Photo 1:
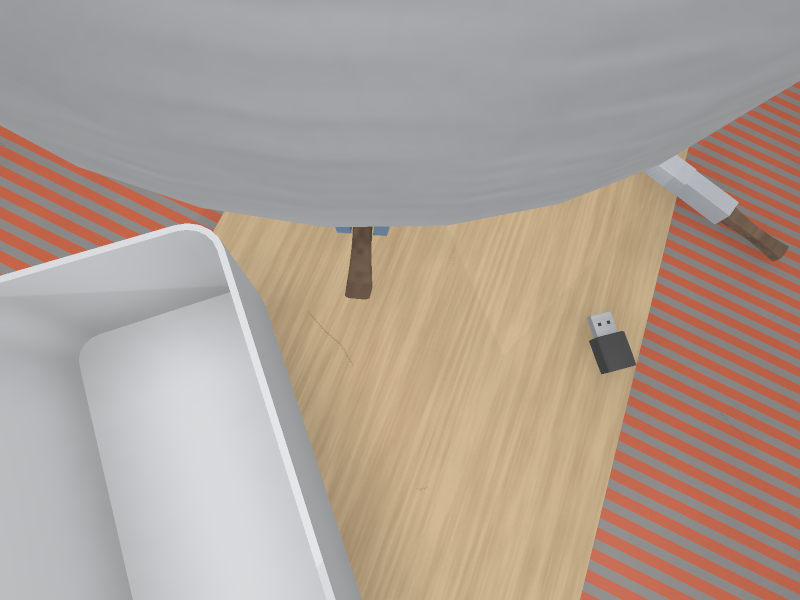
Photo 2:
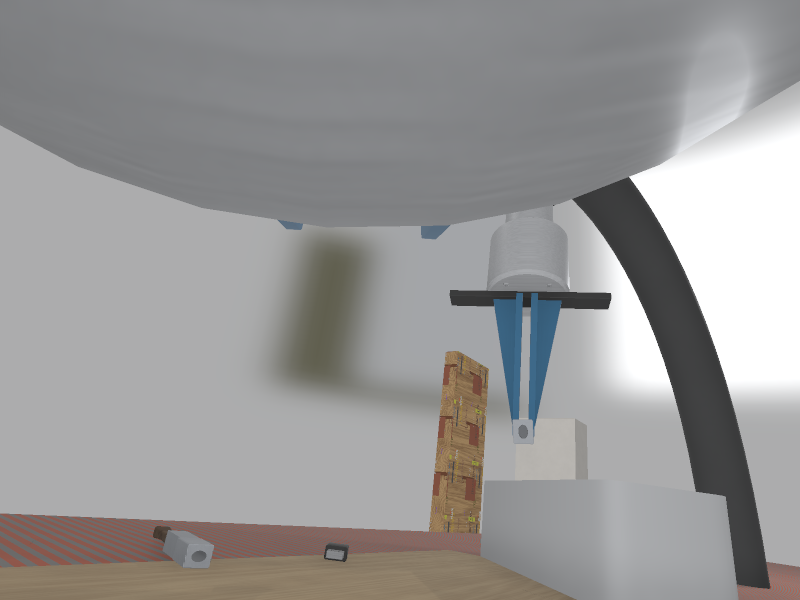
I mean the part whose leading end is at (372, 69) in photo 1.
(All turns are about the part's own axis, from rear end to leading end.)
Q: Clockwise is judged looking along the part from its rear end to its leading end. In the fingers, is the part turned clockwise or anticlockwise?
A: Clockwise
